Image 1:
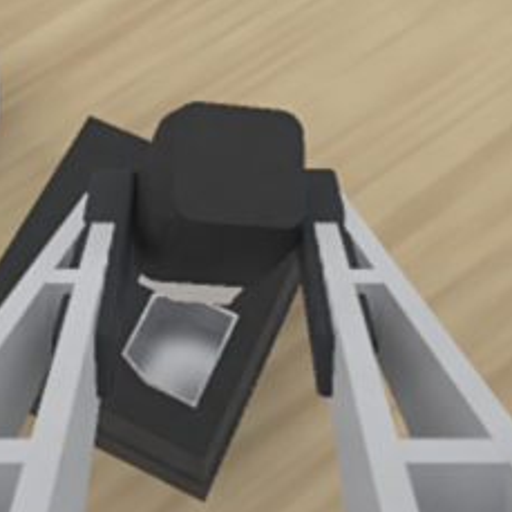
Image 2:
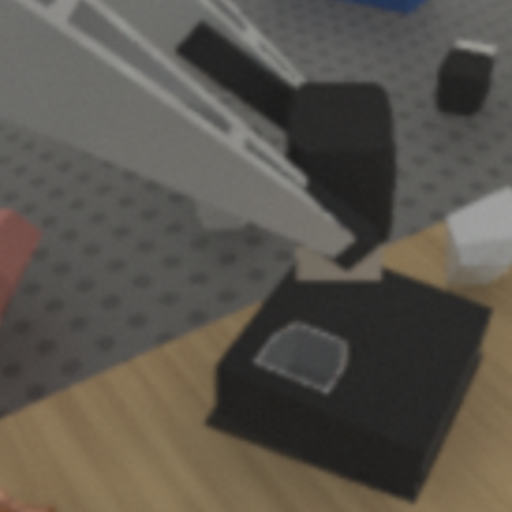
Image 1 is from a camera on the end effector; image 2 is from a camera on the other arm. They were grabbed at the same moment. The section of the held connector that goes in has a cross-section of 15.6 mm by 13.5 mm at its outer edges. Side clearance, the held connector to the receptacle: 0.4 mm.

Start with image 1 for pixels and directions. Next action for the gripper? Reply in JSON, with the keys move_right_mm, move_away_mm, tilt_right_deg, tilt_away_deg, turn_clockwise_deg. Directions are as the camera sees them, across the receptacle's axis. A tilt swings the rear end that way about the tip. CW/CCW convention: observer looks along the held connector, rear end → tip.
{"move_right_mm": -2.3, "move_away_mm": -3.6, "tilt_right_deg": -12, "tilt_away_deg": 7, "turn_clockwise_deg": 25}
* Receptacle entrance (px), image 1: (177, 341)
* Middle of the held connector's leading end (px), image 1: (184, 250)
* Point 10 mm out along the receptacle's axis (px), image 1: (175, 322)
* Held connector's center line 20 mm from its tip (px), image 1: (212, 206)
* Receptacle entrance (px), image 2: (306, 354)
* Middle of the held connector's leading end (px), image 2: (338, 251)
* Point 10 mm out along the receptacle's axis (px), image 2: (309, 321)
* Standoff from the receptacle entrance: 31.3 mm
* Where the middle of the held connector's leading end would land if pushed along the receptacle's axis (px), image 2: (323, 361)
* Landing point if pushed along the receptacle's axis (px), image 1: (188, 320)
